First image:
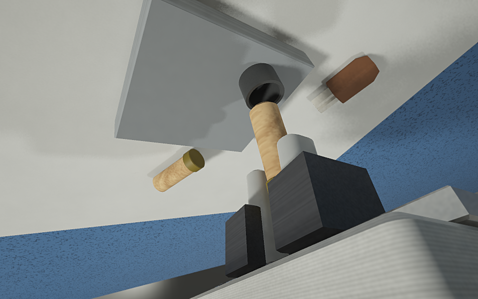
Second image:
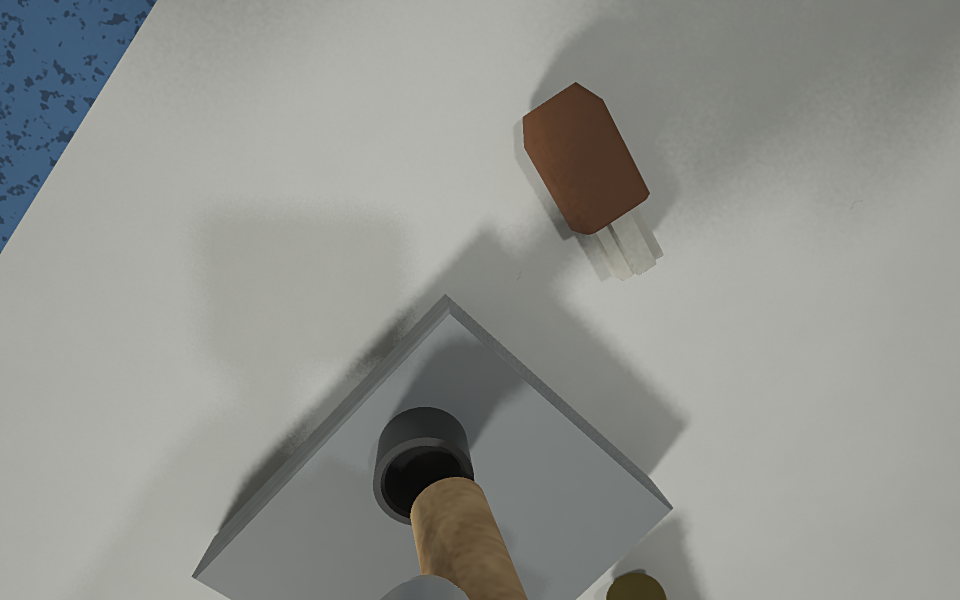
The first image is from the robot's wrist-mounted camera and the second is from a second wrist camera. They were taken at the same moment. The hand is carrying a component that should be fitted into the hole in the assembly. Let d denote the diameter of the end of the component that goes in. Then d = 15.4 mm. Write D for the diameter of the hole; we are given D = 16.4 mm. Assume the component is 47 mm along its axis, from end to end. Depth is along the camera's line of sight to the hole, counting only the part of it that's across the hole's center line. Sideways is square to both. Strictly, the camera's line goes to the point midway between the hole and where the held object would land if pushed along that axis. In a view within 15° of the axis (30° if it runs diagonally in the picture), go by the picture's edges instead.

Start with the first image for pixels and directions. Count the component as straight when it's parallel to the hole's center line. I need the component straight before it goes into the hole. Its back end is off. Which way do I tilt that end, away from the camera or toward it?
Toward the camera.
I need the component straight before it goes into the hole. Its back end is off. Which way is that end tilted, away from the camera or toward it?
Away from the camera.
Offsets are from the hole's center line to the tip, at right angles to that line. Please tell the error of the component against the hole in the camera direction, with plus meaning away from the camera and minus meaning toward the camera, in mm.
+3.9 mm
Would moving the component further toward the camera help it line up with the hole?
Yes
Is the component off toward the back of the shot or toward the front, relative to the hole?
Toward the back
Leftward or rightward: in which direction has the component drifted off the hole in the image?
Leftward
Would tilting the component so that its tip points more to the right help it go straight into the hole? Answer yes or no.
no
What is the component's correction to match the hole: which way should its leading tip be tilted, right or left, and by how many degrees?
Left, 6 degrees
